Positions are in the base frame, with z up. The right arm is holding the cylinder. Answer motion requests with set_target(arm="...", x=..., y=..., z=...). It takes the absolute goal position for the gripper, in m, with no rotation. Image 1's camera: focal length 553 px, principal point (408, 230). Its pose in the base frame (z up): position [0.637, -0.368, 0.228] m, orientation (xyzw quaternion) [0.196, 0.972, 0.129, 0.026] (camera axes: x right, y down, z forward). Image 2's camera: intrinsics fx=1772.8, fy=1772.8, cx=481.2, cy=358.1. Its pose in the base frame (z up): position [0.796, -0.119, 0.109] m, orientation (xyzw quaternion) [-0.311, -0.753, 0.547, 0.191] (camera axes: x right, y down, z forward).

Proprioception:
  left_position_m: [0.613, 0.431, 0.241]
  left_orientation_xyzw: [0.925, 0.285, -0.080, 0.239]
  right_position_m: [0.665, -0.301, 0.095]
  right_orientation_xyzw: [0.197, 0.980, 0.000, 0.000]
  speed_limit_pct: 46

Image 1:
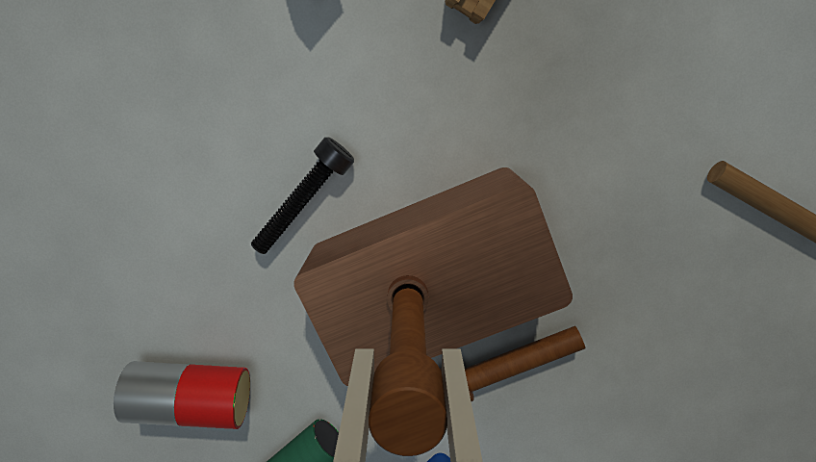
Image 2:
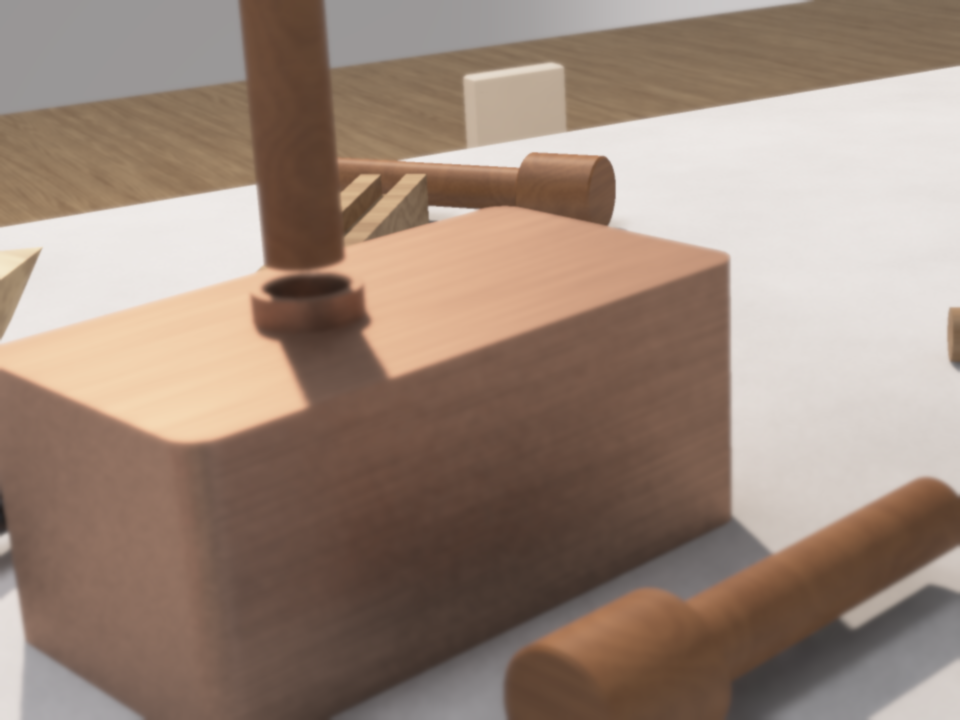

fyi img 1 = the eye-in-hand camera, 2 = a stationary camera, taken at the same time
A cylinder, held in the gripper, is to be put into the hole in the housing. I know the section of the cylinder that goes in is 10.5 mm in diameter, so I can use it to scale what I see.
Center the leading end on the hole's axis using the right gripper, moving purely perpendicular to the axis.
set_target(arm="right", x=0.665, y=-0.301, z=0.095)
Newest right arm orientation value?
[0.197, 0.980, 0.000, 0.000]
